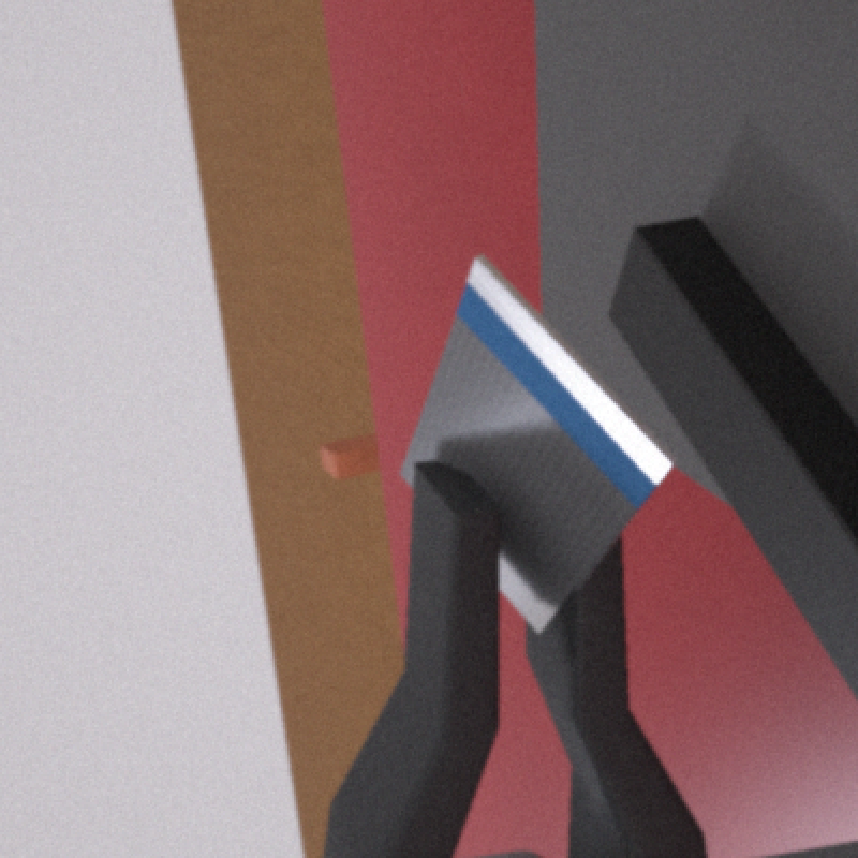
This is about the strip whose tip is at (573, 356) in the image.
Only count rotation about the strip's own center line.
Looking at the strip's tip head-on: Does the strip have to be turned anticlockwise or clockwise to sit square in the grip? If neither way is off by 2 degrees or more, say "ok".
Clockwise
